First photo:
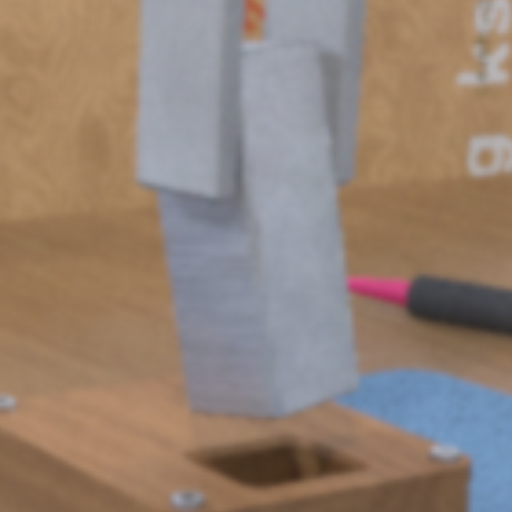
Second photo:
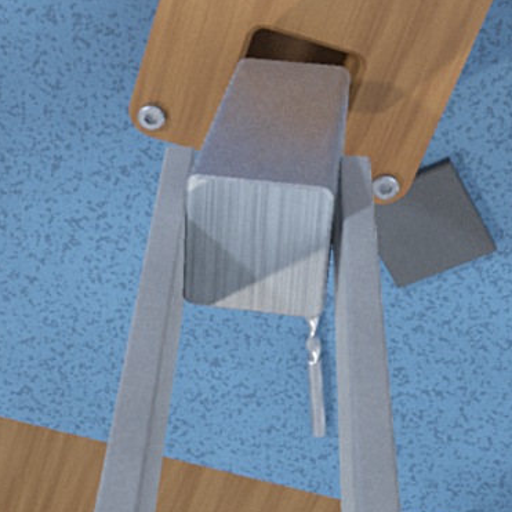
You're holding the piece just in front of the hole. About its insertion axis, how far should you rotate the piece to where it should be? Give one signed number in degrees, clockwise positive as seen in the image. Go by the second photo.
+15°
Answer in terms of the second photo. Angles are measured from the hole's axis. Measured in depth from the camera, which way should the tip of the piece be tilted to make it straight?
Toward the camera
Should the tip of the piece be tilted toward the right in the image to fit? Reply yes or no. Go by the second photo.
no
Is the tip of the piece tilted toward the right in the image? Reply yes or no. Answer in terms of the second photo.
yes
